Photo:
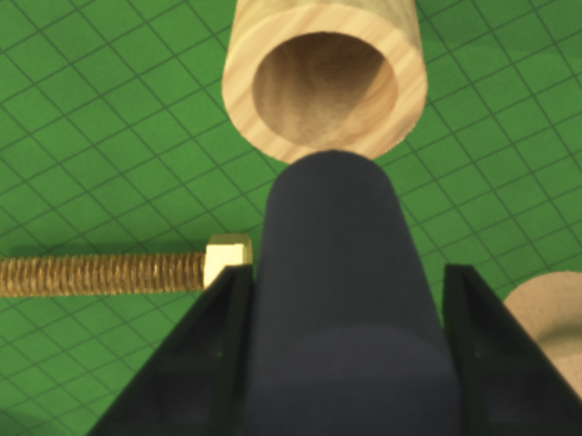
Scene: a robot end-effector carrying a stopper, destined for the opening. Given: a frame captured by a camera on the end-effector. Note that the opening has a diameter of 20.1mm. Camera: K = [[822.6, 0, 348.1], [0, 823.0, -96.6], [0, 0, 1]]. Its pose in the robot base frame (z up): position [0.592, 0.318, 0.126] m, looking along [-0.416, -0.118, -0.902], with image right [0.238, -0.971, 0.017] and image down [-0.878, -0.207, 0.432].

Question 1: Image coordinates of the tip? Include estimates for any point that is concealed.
(331, 208)
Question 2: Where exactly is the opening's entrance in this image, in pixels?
(325, 92)
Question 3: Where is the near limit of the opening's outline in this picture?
(325, 31)
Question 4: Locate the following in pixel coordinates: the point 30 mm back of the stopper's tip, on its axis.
(352, 400)
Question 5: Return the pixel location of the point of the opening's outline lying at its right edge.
(398, 92)
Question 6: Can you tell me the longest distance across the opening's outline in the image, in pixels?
146 px
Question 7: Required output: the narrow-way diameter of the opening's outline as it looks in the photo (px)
117 px
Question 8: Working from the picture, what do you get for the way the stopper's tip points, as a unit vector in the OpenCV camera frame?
[-0.08, -0.24, 0.97]
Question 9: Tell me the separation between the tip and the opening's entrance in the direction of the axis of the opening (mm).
11.4 mm
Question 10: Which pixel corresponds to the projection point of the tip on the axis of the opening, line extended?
(324, 151)
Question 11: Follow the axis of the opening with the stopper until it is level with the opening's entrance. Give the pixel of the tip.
(331, 146)
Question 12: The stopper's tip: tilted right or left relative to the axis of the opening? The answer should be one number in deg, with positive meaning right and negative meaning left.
-3.7
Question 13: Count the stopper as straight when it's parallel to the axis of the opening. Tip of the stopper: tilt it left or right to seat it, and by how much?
Right by 3.7°
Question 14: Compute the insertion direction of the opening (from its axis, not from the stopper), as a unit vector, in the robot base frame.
[0.00, 0.00, -1.00]
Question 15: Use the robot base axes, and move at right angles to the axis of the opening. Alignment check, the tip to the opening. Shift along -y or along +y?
+y
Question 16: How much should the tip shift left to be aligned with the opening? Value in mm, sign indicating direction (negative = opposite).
1.0
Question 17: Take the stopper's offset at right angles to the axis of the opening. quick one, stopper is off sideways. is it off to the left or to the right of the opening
to the right
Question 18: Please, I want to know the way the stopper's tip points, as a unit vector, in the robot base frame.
[-0.21, 0.02, -0.98]
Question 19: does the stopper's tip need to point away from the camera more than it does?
no
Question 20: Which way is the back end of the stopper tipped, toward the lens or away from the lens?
Toward the lens
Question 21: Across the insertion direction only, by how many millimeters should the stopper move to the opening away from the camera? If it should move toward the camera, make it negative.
-9.5 mm
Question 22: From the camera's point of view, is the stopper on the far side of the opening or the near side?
The far side
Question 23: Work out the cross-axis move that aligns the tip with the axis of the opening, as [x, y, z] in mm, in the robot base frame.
[9.1, 3.1, 0.0]
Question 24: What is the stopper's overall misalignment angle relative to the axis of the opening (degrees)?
12.1 degrees
